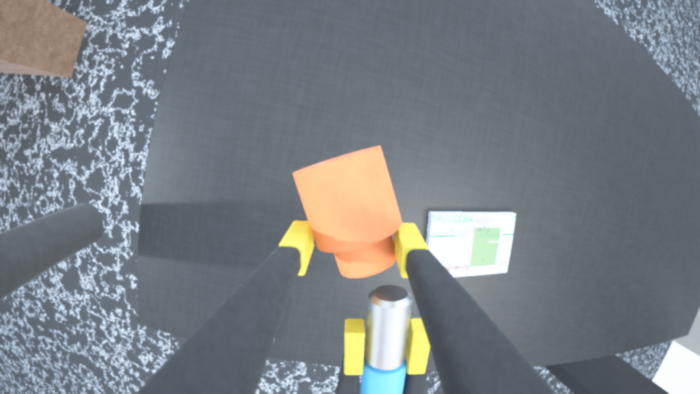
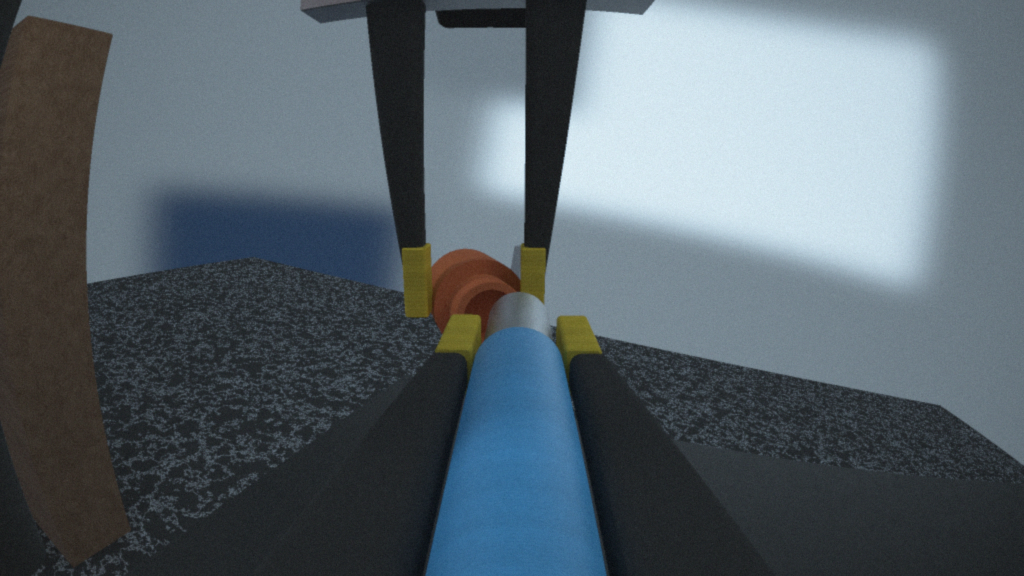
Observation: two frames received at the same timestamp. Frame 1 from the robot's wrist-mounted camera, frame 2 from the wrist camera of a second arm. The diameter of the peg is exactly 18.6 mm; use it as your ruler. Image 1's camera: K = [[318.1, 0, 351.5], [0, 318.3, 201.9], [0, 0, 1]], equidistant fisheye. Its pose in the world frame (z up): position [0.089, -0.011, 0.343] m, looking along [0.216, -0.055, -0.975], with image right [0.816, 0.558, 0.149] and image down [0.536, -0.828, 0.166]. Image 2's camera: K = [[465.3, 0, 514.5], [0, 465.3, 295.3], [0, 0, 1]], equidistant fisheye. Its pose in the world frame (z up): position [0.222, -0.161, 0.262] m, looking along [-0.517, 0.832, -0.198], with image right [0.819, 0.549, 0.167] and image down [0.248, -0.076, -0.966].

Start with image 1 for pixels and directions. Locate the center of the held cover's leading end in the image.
[368, 263]

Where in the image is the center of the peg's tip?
[390, 292]

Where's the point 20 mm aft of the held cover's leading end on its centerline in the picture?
[354, 218]

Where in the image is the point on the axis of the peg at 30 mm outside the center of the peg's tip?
[395, 224]

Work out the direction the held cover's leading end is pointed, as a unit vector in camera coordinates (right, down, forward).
[0.29, 0.94, 0.18]

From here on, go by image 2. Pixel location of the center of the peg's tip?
[518, 319]

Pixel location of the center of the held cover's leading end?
[490, 316]

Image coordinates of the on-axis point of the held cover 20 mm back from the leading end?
[477, 302]

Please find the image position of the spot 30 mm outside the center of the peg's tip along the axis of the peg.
[518, 294]

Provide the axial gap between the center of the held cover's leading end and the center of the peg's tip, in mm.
12.0

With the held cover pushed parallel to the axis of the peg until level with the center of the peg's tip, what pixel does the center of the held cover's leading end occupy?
[488, 328]

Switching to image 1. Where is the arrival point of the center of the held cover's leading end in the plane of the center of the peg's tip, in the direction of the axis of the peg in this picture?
[367, 289]

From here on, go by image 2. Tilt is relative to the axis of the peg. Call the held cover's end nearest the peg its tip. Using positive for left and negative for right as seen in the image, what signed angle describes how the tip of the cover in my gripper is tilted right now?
-17.7°

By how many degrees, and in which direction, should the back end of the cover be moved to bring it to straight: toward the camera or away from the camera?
3.7°, toward the camera

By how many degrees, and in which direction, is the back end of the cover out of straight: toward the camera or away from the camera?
3.7°, away from the camera

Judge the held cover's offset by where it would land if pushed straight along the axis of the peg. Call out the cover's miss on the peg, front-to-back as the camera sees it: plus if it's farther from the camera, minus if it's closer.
+4.0 mm
